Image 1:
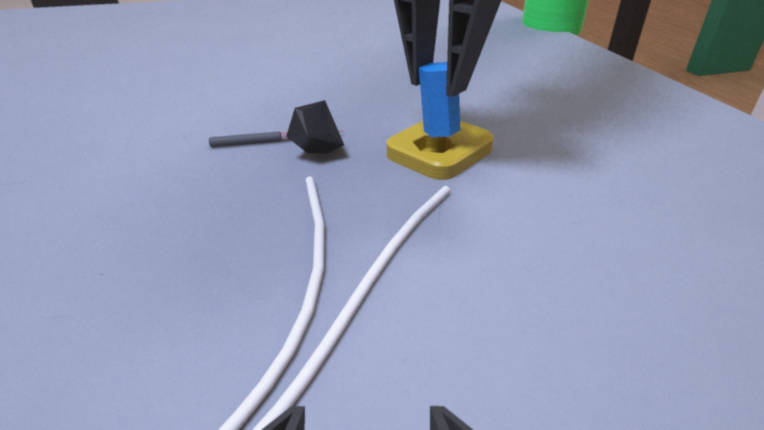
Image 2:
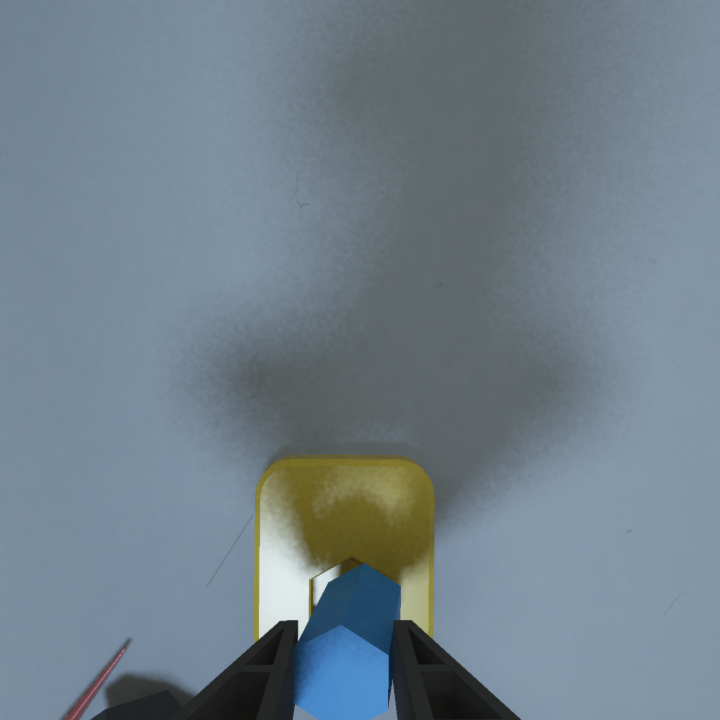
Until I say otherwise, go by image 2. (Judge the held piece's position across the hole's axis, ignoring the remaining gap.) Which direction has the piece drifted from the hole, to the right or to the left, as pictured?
It has drifted to the right.
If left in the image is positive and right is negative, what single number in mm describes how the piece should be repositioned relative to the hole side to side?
+3.4 mm
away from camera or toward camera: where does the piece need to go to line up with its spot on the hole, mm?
away from camera, 2.9 mm
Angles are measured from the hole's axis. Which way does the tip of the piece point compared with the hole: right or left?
Right
